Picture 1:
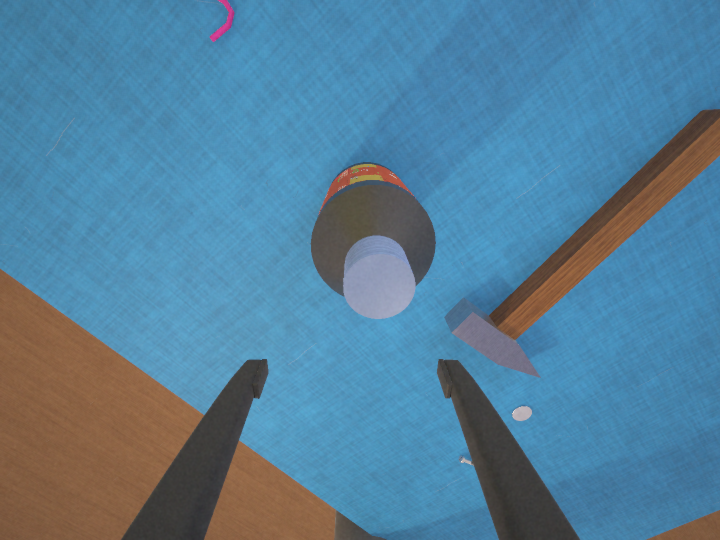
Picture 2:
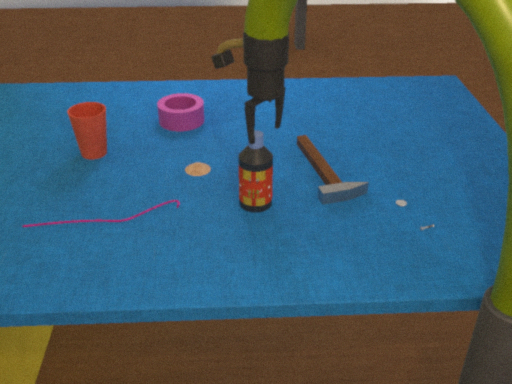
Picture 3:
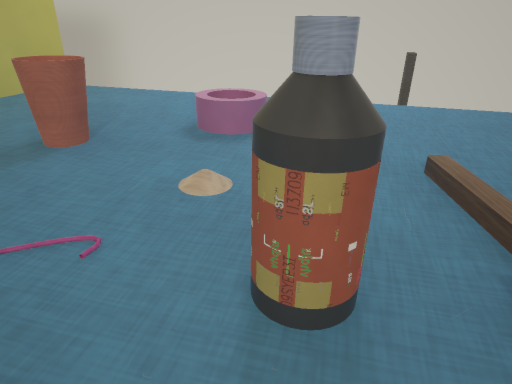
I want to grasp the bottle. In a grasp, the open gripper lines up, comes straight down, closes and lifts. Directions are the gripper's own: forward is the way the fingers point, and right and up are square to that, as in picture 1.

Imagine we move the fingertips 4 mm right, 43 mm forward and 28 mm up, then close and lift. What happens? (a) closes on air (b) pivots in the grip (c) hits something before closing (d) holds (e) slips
d
